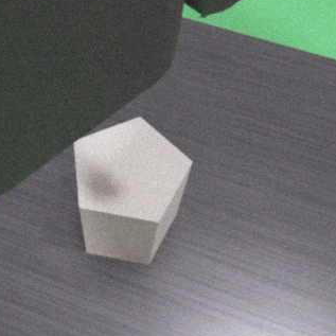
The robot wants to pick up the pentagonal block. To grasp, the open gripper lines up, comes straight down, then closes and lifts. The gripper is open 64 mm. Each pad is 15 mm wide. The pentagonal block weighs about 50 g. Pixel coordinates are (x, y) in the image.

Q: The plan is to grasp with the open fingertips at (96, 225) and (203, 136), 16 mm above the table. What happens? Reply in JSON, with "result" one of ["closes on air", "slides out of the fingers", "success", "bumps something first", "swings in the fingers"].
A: {"result": "bumps something first"}
